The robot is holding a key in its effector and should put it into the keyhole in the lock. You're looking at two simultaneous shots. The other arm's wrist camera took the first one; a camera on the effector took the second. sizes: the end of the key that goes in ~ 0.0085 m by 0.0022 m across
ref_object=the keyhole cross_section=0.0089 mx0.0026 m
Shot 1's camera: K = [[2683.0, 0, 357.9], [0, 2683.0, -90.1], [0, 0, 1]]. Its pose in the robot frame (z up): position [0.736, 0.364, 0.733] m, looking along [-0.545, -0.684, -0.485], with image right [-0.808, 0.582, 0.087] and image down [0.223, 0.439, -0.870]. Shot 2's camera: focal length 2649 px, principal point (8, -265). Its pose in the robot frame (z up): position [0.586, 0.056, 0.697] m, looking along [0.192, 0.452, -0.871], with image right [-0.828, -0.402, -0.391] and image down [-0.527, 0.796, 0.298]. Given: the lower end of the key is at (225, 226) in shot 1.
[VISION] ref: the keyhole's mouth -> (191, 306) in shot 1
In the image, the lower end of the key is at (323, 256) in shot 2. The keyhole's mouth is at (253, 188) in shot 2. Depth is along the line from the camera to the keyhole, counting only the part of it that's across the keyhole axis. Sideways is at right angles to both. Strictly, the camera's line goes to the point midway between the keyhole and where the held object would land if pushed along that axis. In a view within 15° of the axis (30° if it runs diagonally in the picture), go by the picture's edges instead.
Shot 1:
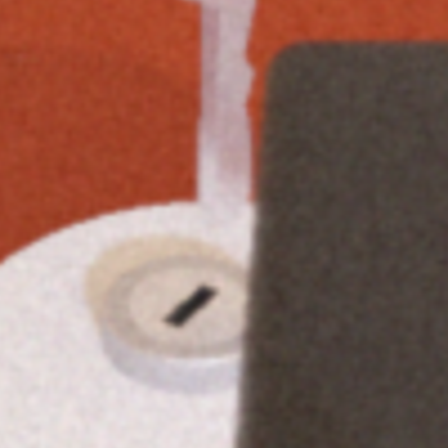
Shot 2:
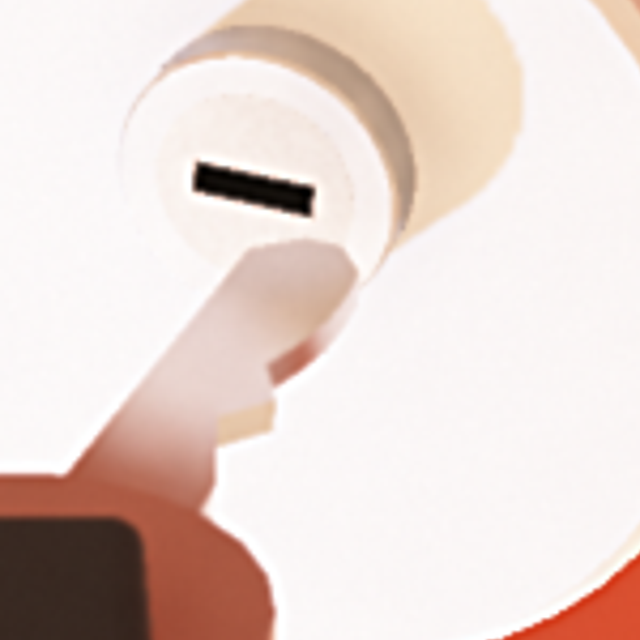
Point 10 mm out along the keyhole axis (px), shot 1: (195, 236)
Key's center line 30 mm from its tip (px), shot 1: (229, 11)
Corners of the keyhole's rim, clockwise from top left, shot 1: (160, 321), (202, 283), (220, 291), (179, 329)
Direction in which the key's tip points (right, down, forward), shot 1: [-0.04, 0.86, 0.50]
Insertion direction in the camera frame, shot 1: [-0.09, 0.87, 0.49]
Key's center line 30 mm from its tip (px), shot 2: (152, 484)
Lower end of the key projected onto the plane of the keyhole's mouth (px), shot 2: (353, 207)
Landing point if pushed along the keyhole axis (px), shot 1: (222, 275)

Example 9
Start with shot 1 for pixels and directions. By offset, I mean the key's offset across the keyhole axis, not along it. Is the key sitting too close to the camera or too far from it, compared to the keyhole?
Too far

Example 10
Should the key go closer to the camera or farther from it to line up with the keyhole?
Closer
